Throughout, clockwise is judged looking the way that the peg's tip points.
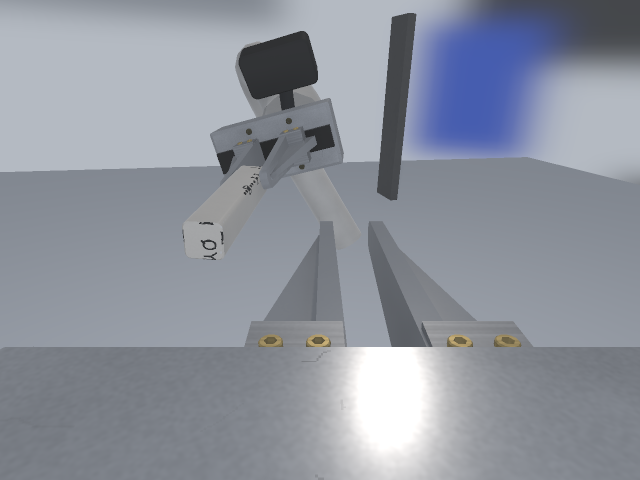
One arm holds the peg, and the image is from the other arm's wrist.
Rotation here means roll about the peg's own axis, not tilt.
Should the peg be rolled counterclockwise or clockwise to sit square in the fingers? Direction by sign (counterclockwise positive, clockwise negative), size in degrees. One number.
-17
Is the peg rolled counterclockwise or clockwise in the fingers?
Counterclockwise
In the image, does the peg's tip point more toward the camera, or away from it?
Toward
